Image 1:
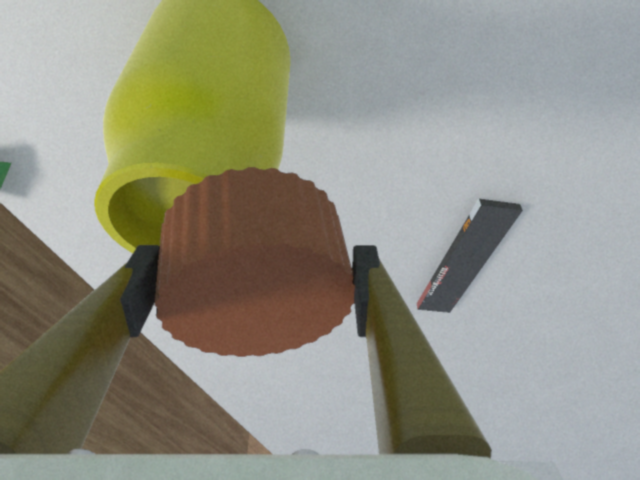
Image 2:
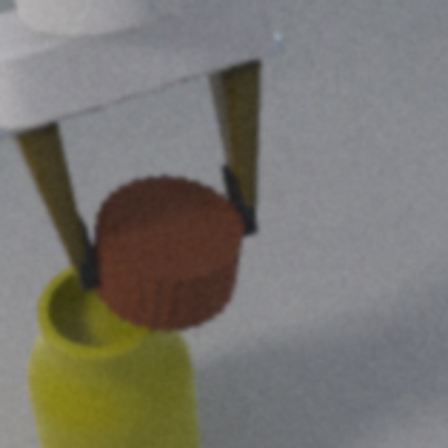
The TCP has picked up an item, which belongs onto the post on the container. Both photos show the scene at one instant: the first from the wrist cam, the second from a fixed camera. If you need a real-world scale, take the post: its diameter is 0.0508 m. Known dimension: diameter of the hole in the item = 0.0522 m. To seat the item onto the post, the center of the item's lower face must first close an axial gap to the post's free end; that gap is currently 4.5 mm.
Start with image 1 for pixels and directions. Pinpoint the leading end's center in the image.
(253, 234)

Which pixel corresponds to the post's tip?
(173, 223)

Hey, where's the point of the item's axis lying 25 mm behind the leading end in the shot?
(258, 297)

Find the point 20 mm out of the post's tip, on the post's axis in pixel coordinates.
(160, 271)

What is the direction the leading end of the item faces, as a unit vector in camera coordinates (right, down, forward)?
[-0.15, -0.75, 0.65]

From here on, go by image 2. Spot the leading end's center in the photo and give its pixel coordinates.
(163, 277)

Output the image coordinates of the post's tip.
(99, 305)

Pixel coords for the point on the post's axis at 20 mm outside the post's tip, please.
(95, 273)

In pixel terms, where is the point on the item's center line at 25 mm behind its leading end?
(168, 233)

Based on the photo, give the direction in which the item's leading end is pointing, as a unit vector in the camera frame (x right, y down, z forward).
[-0.09, 0.70, 0.71]

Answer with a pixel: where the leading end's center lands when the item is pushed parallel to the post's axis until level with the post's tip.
(164, 284)

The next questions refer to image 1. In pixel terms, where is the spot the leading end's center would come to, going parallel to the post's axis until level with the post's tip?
(254, 224)

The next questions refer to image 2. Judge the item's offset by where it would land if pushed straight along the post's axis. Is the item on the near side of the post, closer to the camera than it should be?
No

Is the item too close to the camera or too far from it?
Too far

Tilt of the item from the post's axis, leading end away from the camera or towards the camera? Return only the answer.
Towards

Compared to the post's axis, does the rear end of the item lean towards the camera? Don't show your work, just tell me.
No

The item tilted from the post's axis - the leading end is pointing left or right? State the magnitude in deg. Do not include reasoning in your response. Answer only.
Left, 8°

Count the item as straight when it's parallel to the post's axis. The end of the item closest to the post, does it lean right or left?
It leans left.

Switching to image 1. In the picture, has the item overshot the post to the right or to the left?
It has overshot to the right.
